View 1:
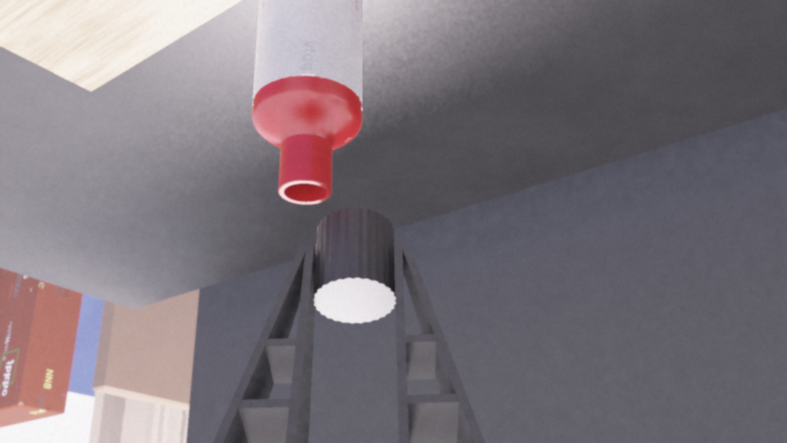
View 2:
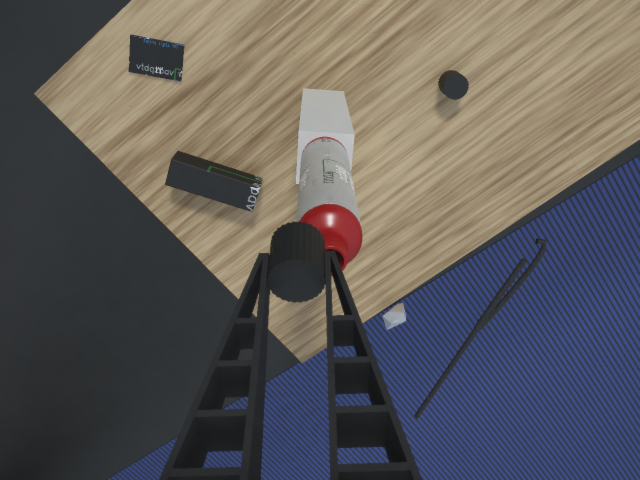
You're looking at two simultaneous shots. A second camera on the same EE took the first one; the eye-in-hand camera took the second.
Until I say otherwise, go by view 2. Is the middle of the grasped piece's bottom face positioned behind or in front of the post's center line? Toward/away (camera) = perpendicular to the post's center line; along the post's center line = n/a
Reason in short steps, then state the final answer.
View 2: leading end at (297, 243), post at (330, 261)
View 1: leading end at (355, 232), post at (305, 192)
Let g be the gap along the axis, d the offset away from view 2's camera, and s the offset to the right in view 2
s ≈ -9.5 mm
In view 2 it looks -5.8 mm out along the axis: 0.45 g + 0.89 d + 0.05 s = -5.8
In view 1 it looks 7.4 mm out along the axis: 0.89 g - 0.45 d + 0.04 s = 7.4
Solving: g = 4.6 mm, d = -8.3 mm
Answer: in front
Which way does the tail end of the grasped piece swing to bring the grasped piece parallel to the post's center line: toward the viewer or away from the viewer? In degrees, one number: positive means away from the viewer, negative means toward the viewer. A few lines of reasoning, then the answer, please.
If it were straight, the grasped piece would be seen about 25° from end-on
It's seen about 39° from end-on
Its tail end leans 39 - 25 = 14° away from the viewer, so its leading end points toward the viewer
Answer: -14
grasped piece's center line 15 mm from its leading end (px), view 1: (354, 295)
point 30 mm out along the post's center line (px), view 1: (300, 344)
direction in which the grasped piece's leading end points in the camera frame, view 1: [-0.02, -0.78, 0.62]
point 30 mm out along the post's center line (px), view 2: (333, 315)
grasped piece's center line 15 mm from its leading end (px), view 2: (296, 278)
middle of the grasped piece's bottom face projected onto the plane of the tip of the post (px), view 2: (298, 236)
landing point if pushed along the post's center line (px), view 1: (355, 211)
